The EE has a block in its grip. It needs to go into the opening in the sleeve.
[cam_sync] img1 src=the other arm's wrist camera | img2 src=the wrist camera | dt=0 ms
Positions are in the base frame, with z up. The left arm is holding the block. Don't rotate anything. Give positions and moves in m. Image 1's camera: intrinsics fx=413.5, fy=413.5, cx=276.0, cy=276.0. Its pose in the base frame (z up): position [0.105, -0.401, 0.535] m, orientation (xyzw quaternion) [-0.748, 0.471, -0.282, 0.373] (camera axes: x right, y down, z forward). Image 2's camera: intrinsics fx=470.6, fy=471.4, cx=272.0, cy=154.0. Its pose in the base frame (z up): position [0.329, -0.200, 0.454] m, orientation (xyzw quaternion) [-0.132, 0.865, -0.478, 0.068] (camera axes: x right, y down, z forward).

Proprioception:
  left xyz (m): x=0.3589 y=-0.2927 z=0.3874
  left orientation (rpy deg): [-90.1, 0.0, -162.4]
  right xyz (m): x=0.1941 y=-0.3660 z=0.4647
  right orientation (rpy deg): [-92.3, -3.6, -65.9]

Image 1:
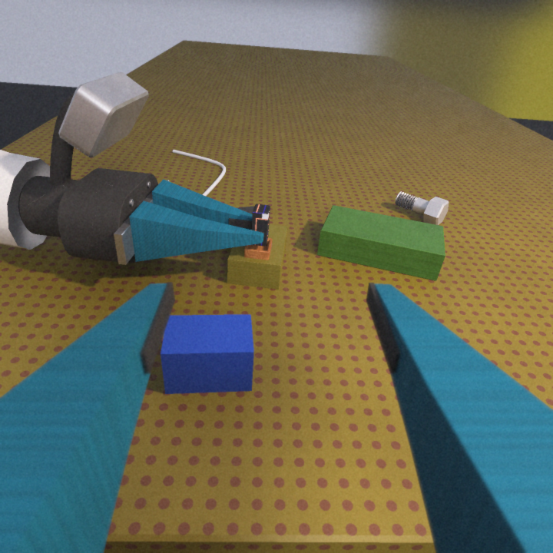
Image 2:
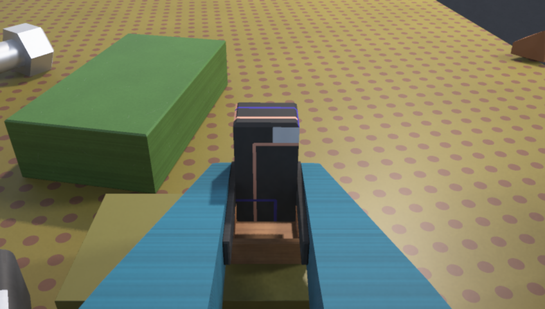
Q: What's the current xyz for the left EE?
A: x=0.3589 y=-0.2927 z=0.3874
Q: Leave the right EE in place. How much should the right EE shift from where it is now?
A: x=0.0000 y=0.0000 z=0.0000
